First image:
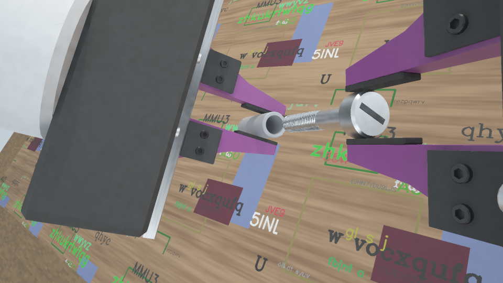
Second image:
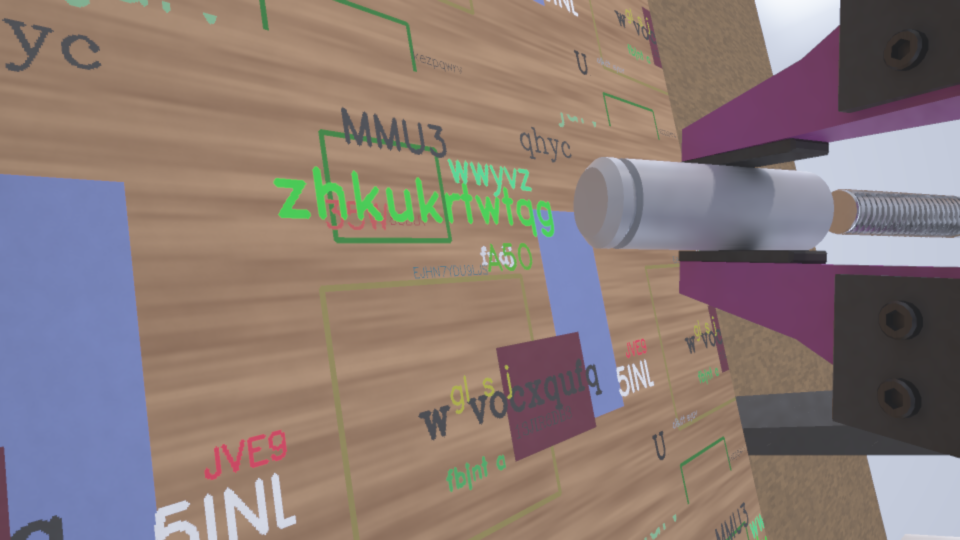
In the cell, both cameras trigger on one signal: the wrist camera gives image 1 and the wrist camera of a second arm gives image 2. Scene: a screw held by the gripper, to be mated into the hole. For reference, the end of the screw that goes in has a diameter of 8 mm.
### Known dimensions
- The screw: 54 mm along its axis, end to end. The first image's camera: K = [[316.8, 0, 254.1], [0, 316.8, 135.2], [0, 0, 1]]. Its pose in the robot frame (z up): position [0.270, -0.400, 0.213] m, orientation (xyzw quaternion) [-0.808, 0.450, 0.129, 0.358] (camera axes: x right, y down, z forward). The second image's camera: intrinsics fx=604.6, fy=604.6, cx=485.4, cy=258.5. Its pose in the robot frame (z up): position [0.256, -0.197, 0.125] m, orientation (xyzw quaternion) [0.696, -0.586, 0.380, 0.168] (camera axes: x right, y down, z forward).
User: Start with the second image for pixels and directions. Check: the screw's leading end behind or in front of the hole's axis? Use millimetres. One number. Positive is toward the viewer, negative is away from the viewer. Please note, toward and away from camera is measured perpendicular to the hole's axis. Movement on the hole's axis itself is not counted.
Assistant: -2.5

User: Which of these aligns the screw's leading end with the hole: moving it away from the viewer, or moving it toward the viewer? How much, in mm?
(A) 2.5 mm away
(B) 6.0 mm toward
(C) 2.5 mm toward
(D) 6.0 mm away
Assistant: C

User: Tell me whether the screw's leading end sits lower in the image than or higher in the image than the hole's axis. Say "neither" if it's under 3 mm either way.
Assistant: neither

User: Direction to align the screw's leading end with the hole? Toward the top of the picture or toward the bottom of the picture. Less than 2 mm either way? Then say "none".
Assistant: none
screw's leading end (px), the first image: x=289, y=123
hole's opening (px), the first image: x=274, y=124
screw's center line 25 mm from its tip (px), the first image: x=319, y=120
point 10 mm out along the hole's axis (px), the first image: x=283, y=123
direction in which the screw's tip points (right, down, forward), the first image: [-0.37, 0.02, 0.93]
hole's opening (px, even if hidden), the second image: x=801, y=211
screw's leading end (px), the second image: x=837, y=211
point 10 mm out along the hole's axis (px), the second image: x=847, y=213
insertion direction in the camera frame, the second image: [-0.95, -0.01, -0.32]
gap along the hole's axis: 10.7 mm
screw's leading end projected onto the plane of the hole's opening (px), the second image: x=789, y=209
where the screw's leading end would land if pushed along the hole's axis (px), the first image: x=279, y=125

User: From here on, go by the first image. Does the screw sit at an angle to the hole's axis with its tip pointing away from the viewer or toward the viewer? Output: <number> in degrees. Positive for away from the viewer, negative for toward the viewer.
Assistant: 0

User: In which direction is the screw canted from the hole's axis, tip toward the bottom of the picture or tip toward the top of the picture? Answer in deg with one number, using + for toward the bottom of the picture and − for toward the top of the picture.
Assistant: 0

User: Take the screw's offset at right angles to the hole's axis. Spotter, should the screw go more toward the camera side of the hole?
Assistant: Yes

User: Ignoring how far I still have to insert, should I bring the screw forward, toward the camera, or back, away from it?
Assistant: I should bring it forward.
